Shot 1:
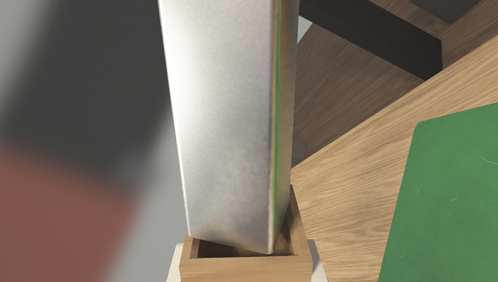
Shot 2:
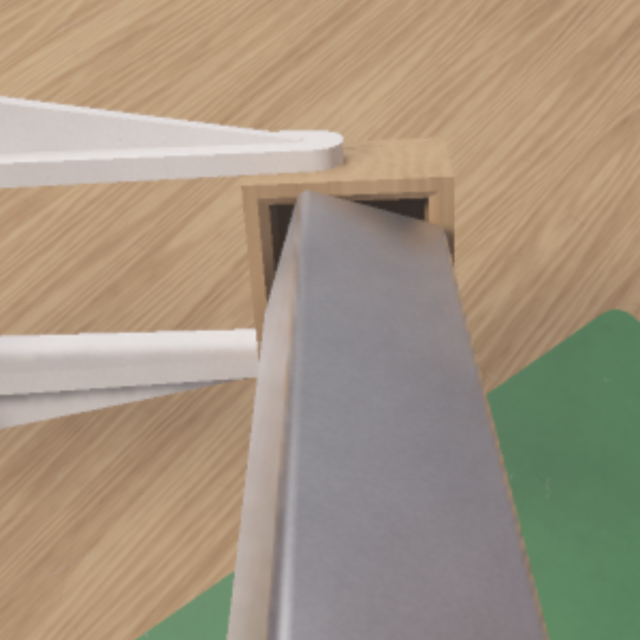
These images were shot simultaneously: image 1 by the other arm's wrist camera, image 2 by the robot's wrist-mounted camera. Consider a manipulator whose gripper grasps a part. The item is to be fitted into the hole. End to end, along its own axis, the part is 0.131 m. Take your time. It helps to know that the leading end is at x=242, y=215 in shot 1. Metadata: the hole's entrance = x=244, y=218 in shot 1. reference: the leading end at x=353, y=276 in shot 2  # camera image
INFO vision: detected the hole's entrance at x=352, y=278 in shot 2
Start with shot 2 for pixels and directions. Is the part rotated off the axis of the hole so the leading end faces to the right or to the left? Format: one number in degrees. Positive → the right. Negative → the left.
-0.9

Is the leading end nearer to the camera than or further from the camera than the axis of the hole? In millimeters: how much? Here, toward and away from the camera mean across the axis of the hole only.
nearer, 1 mm

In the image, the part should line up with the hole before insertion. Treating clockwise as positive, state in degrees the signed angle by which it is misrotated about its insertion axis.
+18.7°

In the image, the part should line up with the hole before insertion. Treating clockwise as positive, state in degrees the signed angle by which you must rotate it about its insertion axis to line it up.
-18.7°
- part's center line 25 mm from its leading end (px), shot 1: x=240, y=155
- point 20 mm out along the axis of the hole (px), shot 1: x=243, y=172
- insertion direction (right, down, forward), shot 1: [0.02, 0.90, 0.44]
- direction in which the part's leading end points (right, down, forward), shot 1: [0.02, 0.90, 0.43]
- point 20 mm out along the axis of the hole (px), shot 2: x=353, y=322
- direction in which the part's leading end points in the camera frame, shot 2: [-0.05, -0.46, 0.89]
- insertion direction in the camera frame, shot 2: [-0.03, -0.46, 0.89]
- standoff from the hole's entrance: 1 mm
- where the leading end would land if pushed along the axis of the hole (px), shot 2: x=353, y=273
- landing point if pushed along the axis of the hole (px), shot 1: x=242, y=218

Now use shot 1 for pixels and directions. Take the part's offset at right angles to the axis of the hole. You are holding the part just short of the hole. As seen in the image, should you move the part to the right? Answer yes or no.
Yes

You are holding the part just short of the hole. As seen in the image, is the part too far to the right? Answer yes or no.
No
